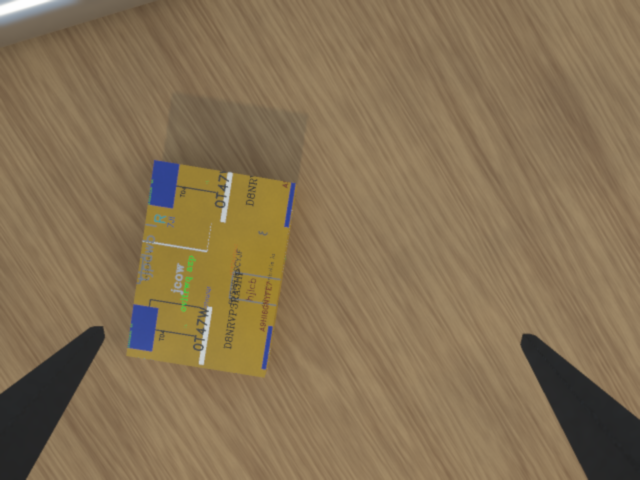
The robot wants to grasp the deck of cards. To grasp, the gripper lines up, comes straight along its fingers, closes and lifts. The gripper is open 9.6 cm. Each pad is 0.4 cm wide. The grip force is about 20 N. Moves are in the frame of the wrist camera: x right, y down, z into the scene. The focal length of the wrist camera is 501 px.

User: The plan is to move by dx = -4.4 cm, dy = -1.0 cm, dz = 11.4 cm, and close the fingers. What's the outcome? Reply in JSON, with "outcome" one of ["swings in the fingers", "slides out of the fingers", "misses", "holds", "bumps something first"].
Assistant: {"outcome": "holds"}

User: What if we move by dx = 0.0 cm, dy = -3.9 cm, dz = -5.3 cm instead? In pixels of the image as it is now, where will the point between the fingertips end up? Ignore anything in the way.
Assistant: (308, 101)

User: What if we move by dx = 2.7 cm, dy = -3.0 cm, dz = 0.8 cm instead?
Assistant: (423, 206)

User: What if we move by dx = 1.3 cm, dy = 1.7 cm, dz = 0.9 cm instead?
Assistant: (367, 396)

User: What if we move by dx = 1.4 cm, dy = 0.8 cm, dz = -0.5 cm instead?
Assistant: (378, 378)

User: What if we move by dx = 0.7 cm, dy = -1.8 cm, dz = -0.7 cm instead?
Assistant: (343, 259)

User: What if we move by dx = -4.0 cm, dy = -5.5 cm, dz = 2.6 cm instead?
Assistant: (173, 122)

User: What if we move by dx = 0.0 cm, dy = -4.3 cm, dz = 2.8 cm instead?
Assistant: (313, 166)
